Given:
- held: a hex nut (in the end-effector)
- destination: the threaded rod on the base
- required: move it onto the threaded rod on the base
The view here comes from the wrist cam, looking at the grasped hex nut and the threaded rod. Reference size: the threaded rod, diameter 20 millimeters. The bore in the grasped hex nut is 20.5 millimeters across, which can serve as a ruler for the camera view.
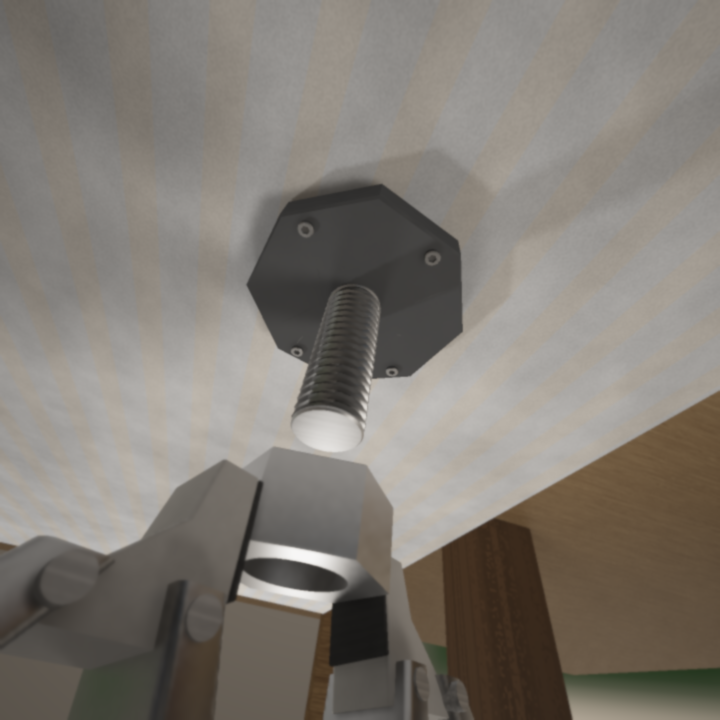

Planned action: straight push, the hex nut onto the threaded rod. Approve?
Yes. It's lined up and straight, so guide it straight on.
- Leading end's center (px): [313, 491]
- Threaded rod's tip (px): [326, 432]
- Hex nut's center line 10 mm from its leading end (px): [303, 537]
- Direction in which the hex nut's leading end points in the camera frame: [0.12, -0.69, 0.72]
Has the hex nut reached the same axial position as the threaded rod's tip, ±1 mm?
No
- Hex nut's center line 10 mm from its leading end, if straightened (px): [303, 537]
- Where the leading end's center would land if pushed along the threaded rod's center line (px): [326, 432]
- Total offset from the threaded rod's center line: 0.1 mm
